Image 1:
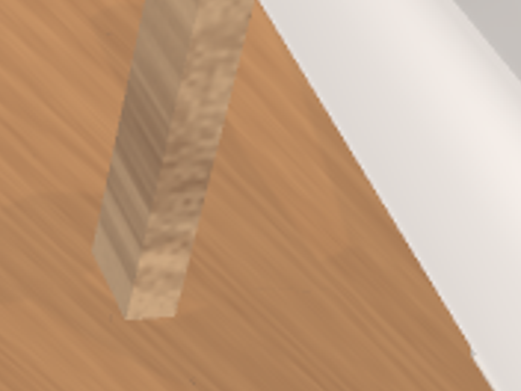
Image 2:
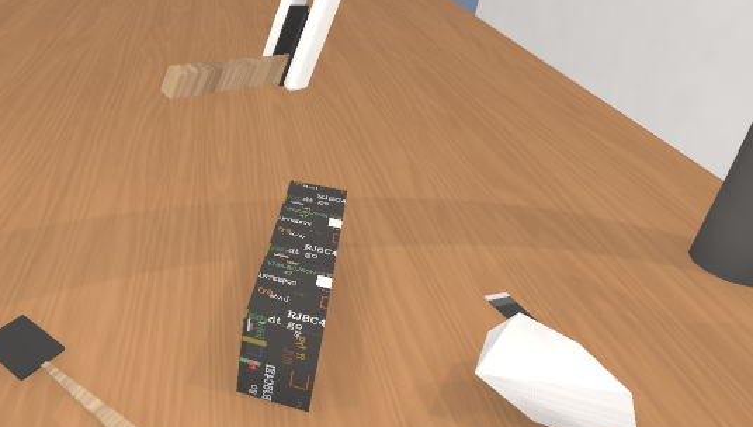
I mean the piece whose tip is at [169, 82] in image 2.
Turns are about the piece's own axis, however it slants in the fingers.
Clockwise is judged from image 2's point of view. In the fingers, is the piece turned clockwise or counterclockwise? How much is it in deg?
clockwise, 7 deg
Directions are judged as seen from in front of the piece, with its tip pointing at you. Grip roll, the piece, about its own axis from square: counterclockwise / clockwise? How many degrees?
clockwise, 7 deg
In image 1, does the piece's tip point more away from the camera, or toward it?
away
